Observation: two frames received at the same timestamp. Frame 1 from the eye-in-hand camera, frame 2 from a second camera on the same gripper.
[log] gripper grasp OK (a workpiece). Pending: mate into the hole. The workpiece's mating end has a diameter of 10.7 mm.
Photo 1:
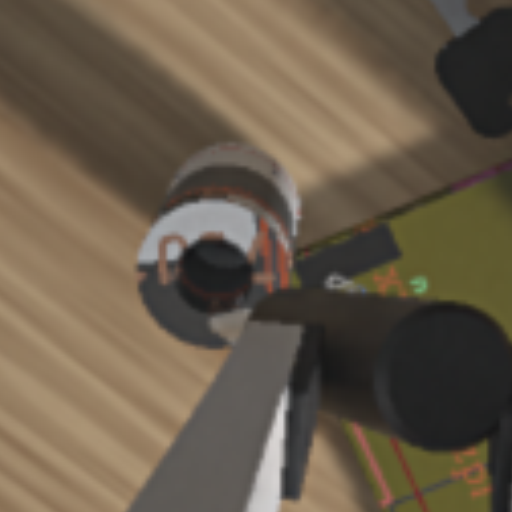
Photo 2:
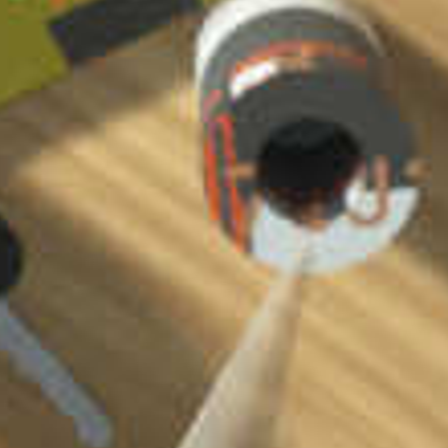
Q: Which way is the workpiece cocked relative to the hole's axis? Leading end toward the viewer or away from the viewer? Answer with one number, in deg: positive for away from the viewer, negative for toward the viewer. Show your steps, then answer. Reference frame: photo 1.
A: Leading end at (215, 322)
50 mm back along its center line: (288, 339)
If it were straight, that would be at (187, 428)
The difference has a component of 104.8 px toward the viewer
At about 7.26 px/mm, that's 104.8 / 7.26 = 14.4 mm
Its back end leans asin(14.4 / 50) = 17° that way, so its leading end points away from the viewer
Answer: 17

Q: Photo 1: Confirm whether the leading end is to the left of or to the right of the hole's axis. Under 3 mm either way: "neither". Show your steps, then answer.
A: Leading end at (215, 322), hole at (213, 275)
Gap along the axis ≈ 29.3 mm
Pushed straight in, it lands at (227, 276)
Its miss has a component of 13.8 px to the right
Scale that way ≈ 5.75 px/mm
Offset = 13.8 / 5.75 = 2.4 mm
Answer: neither

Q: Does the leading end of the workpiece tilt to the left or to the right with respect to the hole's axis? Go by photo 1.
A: left
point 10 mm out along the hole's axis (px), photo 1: (209, 290)
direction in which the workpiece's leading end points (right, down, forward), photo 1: [-0.31, -0.05, 0.95]
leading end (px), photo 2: (304, 251)
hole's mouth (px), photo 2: (310, 171)
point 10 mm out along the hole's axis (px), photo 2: (315, 197)
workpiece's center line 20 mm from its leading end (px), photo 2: (264, 354)
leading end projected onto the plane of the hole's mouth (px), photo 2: (290, 172)

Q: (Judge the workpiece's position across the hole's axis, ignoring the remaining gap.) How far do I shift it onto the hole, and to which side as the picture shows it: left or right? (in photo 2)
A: 2.4 mm to the right

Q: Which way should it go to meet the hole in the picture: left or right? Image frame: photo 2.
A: Right

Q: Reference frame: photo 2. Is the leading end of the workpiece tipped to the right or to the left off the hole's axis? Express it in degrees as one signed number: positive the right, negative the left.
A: 17
